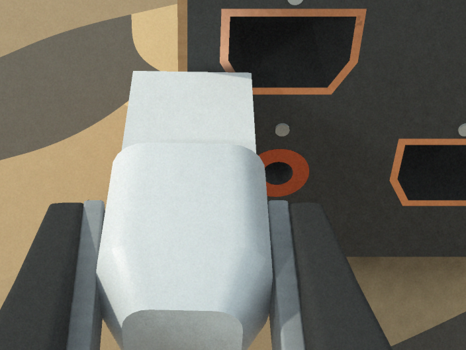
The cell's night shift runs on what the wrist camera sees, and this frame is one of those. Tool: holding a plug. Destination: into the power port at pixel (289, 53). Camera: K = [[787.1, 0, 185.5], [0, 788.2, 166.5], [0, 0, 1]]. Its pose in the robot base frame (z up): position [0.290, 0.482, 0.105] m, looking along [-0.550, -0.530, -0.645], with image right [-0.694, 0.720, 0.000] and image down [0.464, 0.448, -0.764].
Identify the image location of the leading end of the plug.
(191,103)
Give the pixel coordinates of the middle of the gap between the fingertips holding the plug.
(186,221)
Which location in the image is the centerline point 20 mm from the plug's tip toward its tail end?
(187,203)
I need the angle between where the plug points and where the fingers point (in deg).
5.3 degrees
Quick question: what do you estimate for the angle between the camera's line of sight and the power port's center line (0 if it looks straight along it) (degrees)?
32.7 degrees
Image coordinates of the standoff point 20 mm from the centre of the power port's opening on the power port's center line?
(307,150)
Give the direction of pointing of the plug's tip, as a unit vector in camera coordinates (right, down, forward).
[0.03, -0.65, 0.76]
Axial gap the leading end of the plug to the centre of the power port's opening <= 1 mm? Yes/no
yes
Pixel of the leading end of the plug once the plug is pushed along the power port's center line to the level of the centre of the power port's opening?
(191,101)
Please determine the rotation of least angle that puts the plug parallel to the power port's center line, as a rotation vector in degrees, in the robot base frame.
[0, 0, 2]
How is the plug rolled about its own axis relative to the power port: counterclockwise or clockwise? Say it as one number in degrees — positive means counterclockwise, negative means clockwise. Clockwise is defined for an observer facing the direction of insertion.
0.0
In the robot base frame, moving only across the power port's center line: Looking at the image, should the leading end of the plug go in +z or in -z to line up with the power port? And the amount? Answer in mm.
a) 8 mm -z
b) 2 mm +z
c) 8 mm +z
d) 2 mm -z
c
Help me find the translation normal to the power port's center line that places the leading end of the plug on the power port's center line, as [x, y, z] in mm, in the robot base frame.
[-8.8, 9.1, 7.6]
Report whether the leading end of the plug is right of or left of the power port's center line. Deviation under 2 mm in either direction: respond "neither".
left
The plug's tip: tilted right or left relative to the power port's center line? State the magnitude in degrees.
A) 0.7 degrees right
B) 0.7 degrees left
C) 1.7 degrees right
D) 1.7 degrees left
C
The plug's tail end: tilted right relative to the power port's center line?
no
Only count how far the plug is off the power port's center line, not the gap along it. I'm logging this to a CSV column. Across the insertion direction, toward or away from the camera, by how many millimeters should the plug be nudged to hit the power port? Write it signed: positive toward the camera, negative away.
6
